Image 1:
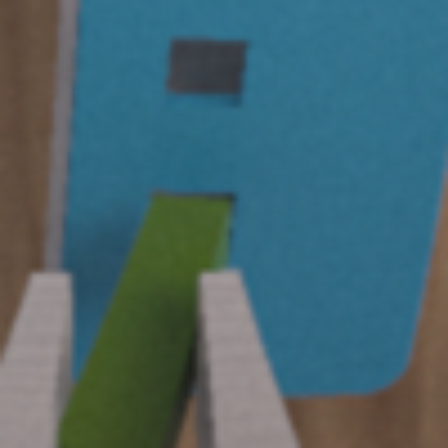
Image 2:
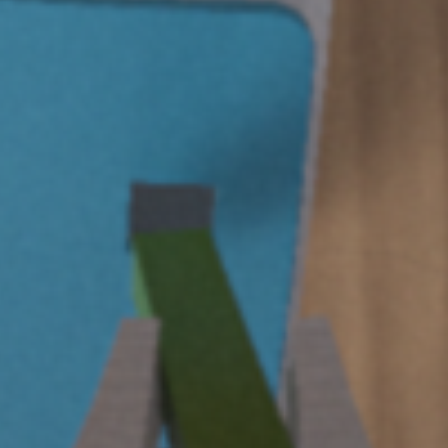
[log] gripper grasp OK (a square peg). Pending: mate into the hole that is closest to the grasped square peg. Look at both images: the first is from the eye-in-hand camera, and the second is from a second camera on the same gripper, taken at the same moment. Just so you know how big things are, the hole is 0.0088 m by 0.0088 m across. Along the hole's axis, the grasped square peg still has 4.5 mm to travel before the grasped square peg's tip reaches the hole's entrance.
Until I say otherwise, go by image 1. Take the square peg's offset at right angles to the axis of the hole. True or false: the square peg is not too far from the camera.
True
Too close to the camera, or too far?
Too close.
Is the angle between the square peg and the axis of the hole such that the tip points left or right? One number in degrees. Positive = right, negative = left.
9
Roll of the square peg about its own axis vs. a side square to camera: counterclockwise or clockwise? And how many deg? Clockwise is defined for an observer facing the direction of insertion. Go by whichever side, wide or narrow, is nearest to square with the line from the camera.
Counterclockwise, 13 degrees
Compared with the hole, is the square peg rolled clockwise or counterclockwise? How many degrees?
Counterclockwise, 4 degrees
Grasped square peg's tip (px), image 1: (190, 228)
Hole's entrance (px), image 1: (190, 226)
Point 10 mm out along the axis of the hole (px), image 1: (190, 277)
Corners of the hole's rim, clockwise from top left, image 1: (151, 190), (237, 193), (228, 261), (144, 258)
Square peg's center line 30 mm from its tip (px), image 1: (129, 410)
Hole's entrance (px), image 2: (171, 219)
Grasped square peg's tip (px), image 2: (170, 262)
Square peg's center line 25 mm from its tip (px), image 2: (214, 405)
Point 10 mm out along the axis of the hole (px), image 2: (169, 268)
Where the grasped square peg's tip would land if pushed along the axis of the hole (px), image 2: (171, 240)
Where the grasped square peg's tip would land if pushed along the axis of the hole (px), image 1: (190, 206)
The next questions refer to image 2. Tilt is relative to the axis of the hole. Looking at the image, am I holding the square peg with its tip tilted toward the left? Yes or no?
Yes
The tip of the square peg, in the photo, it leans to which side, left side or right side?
left
